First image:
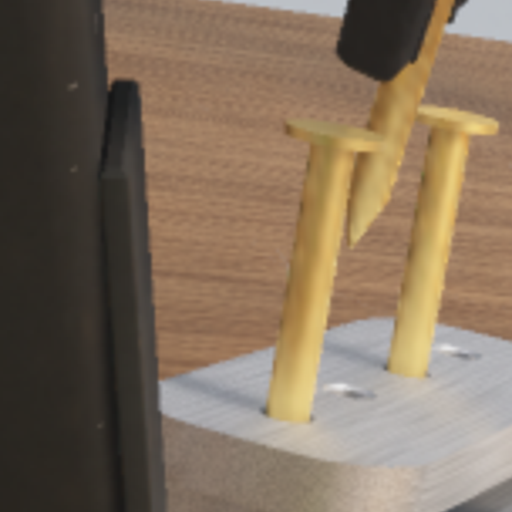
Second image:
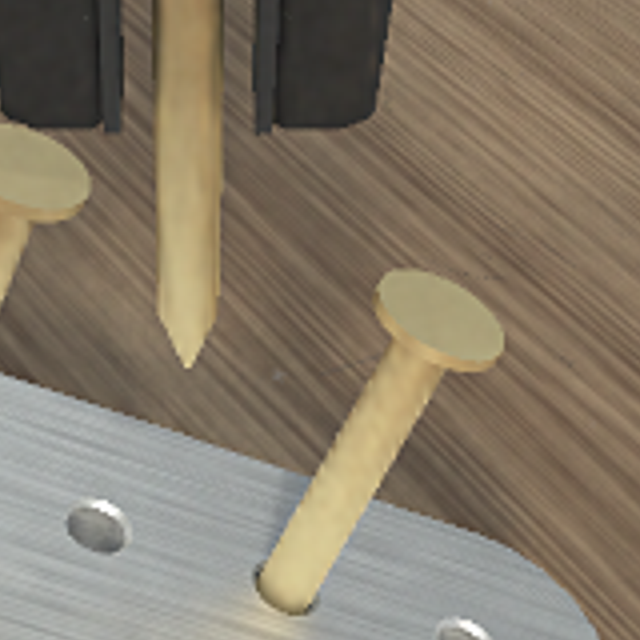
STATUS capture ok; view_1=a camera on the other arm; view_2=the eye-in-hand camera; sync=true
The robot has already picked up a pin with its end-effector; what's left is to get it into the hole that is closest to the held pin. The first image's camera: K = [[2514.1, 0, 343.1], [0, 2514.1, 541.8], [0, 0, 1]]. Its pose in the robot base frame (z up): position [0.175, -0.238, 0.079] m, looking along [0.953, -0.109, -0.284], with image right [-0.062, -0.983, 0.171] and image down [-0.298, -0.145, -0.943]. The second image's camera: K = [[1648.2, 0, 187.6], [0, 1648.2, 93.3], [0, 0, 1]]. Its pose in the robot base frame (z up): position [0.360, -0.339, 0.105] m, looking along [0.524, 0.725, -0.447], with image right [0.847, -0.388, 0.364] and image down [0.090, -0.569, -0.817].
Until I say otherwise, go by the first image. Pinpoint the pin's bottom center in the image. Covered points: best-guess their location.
[350, 245]
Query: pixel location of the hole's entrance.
[349, 391]
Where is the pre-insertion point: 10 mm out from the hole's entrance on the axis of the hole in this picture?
[366, 296]
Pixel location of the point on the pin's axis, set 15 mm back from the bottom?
[389, 123]
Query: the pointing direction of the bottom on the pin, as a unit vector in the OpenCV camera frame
[-0.25, 0.72, 0.65]
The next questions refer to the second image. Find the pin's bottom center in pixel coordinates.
[188, 364]
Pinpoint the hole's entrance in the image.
[98, 526]
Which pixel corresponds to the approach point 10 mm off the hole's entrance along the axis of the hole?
[144, 429]
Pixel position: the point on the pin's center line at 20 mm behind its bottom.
[188, 174]
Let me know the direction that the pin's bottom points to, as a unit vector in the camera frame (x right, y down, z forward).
[0.00, 0.73, 0.68]
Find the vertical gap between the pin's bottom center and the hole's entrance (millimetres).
14.3
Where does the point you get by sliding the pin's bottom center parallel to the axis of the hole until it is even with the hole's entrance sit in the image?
[121, 502]
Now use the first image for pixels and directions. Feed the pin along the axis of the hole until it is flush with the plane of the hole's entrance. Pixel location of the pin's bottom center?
[326, 381]
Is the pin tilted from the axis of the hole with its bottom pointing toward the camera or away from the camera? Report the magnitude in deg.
25° away
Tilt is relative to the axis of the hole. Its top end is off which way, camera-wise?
Toward the camera.
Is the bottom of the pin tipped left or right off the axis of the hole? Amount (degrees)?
7° left
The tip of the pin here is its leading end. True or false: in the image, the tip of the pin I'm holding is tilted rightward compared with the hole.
False
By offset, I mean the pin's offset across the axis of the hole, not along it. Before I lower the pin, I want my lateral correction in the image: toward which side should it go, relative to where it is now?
The right.
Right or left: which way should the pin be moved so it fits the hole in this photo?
right
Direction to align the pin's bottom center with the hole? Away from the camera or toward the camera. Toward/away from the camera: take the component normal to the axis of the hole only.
Toward
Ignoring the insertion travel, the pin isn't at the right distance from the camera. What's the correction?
Bring it closer to the camera.
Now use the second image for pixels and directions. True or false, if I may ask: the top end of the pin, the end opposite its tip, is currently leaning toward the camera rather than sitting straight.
True
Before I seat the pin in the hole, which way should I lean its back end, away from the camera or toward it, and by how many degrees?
Away from the camera, by 20 degrees.
